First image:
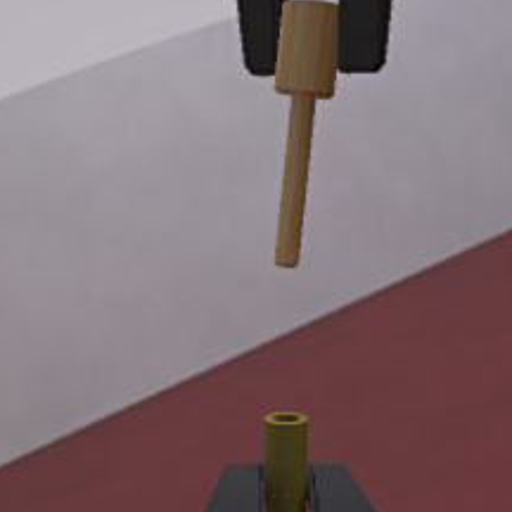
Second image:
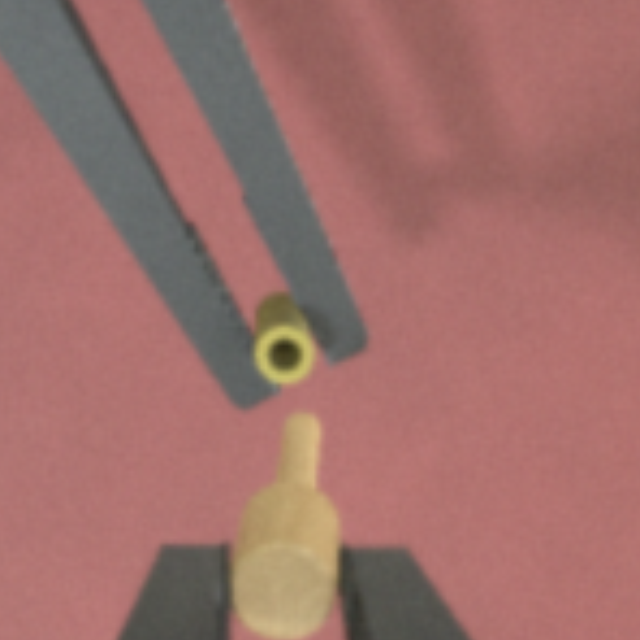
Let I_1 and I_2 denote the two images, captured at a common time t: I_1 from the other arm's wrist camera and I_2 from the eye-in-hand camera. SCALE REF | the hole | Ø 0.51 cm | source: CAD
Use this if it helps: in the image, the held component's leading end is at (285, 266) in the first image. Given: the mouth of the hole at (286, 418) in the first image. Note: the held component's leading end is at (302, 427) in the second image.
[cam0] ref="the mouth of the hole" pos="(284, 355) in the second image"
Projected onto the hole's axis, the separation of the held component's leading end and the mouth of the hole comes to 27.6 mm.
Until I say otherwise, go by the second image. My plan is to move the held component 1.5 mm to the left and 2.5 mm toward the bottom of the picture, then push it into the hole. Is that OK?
Not yet. That move goes the wrong way. Tilt the held component's back end 5 degrees to the right and 4 degrees toward the top of the picture, pivoting on its tip. Move the held component 1.5 mm to the left and 2.5 mm toward the top of the picture. Then slide it straight in.
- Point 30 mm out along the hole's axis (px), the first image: (287, 255)
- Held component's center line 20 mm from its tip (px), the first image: (297, 156)
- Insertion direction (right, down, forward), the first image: [0.00, 0.97, 0.23]
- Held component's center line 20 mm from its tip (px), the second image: (294, 487)
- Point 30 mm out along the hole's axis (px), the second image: (291, 413)
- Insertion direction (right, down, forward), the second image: [-0.04, -0.27, 0.96]
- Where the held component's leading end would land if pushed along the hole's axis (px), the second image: (295, 372)
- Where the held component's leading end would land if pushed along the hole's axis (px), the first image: (284, 413)

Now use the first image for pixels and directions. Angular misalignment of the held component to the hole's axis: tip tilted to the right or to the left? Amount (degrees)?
6 degrees left

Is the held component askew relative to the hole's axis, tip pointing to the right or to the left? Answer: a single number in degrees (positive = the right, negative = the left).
-6
